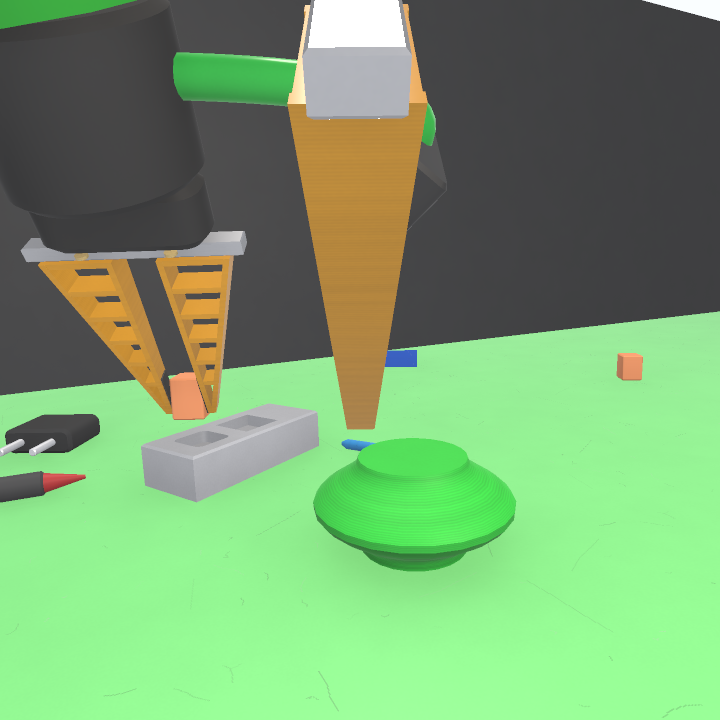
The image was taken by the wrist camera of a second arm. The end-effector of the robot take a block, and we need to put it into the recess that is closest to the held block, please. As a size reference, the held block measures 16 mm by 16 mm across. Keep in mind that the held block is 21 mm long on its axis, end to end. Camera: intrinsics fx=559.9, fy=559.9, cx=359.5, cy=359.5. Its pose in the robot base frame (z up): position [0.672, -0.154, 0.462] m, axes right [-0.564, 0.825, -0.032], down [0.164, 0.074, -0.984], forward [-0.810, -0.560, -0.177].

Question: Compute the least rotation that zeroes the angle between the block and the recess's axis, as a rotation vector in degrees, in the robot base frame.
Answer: [0, 0, 0]

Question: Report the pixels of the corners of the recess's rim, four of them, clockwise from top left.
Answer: [171, 441], [204, 430], [231, 435], [199, 447]

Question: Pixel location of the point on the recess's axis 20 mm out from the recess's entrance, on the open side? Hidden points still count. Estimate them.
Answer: [198, 399]

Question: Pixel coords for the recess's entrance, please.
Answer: [201, 438]

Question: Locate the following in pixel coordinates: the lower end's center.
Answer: [193, 415]

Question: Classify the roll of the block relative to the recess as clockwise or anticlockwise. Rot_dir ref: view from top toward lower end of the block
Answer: anticlockwise

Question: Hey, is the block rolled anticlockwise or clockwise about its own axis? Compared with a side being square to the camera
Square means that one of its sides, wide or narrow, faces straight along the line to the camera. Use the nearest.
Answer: clockwise

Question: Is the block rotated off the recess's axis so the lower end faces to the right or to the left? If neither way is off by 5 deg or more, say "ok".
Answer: ok

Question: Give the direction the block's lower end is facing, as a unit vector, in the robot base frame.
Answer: [0.00, 0.00, -1.00]

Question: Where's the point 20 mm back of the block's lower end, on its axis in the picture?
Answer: [190, 376]

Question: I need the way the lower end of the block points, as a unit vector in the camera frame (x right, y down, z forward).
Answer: [0.03, 0.98, 0.18]

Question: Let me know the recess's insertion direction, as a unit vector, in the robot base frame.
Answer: [0.00, 0.00, -1.00]

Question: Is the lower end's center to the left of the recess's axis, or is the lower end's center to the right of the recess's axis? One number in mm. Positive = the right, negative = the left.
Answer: -3.0

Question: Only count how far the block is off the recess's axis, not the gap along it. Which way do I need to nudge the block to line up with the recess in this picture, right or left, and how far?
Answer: Right, 3.0 mm

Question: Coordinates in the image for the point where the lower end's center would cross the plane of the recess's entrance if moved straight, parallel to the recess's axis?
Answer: [195, 437]
